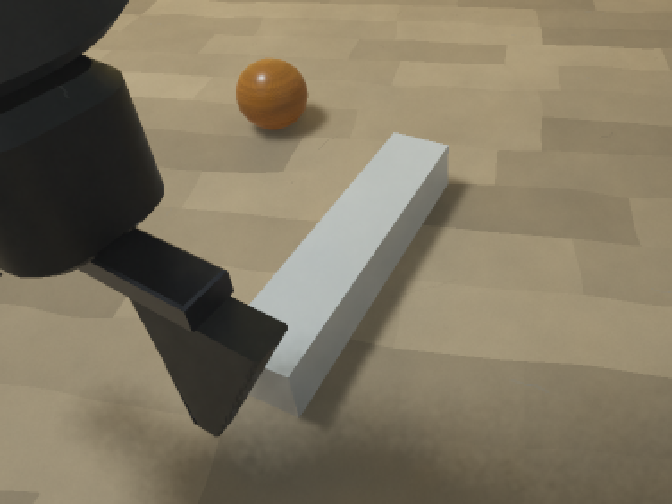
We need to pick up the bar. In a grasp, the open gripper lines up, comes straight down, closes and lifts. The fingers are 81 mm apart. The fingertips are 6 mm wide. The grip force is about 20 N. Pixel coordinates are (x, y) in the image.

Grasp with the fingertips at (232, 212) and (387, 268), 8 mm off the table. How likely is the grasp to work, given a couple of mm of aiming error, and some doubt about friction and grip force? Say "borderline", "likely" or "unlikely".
borderline
